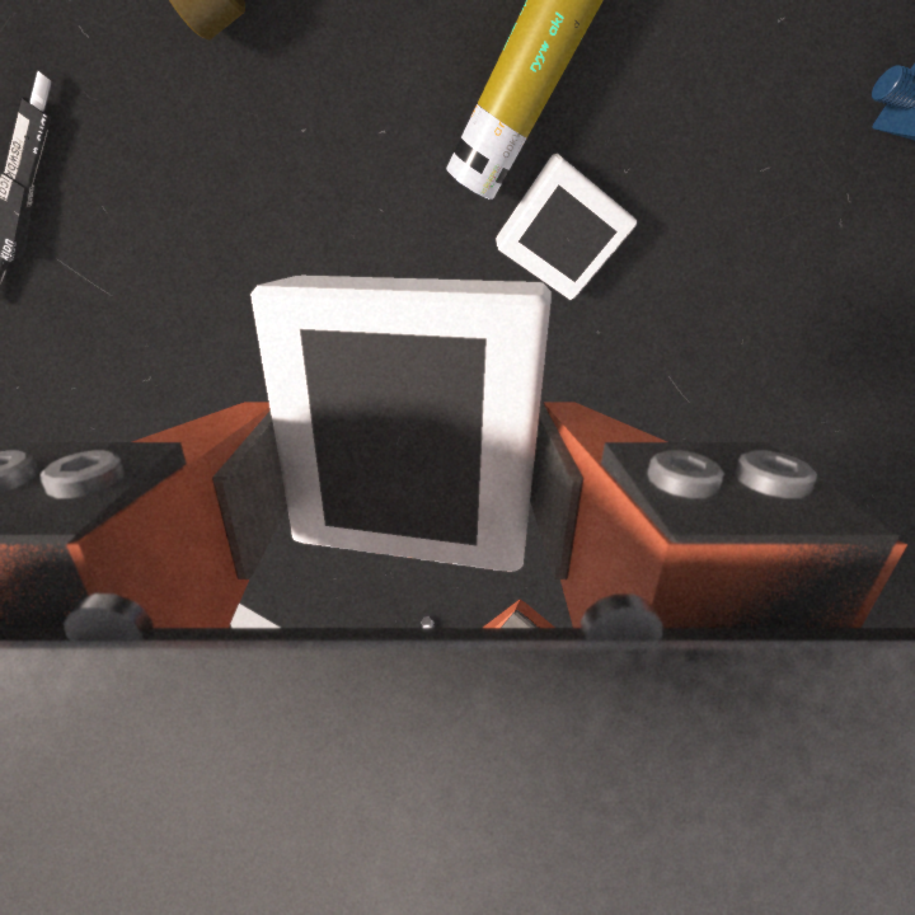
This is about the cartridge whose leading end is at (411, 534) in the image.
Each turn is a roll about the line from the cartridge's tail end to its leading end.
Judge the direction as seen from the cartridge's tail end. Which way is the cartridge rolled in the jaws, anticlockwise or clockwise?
Clockwise
